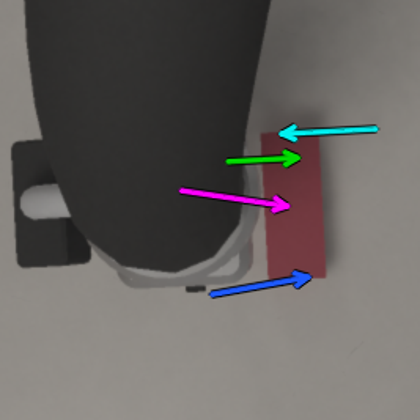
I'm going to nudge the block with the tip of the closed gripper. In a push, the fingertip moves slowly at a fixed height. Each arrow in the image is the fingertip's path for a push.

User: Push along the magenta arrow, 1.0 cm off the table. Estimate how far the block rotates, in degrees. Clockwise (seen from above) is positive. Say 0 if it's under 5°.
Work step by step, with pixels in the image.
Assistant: The push goes from [181, 190] to [286, 206].
In the image, it goes mostly right.
The center of mass is at [293, 205].
The push's line passes through the center of mass.
Pushing right, through the center of mass, slides it with almost no turn.
Answer: 0
